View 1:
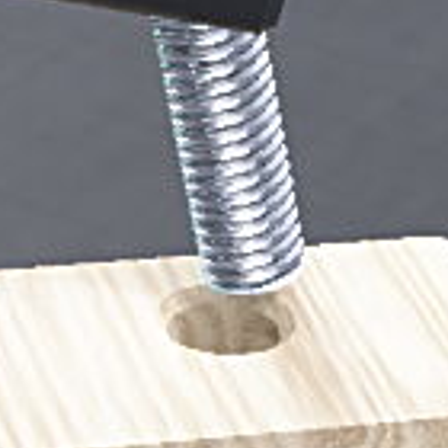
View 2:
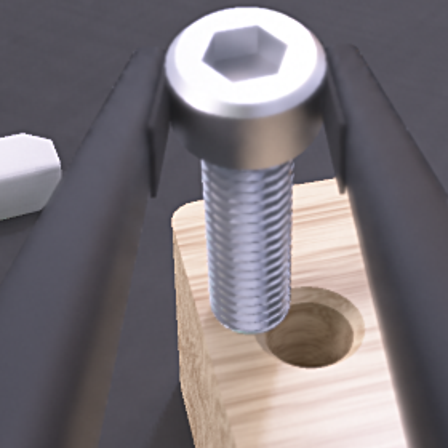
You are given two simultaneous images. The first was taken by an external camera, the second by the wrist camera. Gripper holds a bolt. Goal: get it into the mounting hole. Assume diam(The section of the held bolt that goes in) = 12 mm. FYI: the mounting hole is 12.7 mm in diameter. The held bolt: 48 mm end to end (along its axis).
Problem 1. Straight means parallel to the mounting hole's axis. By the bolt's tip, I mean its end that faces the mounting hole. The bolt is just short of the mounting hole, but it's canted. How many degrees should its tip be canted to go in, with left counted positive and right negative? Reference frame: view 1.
+14.0°
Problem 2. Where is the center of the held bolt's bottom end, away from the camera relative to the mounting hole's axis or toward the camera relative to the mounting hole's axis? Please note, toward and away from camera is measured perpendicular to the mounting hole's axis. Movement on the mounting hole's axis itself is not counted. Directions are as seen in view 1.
away
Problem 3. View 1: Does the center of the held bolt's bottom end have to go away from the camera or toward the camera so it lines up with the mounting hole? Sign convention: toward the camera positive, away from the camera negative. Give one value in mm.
8
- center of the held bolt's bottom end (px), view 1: (255, 272)
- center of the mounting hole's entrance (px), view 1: (224, 319)
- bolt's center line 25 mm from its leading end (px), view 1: (216, 69)
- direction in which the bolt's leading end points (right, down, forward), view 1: [0.21, 0.77, 0.61]
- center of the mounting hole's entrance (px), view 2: (308, 325)
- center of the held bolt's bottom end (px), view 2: (250, 300)
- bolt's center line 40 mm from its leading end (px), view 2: (246, 100)
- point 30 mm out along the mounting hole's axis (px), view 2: (310, 144)
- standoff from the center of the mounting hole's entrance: 1 mm
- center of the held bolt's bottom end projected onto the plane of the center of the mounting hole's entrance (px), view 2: (250, 308)
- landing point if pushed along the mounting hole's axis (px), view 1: (254, 284)
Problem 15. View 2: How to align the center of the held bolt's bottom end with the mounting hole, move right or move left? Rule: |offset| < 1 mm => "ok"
right
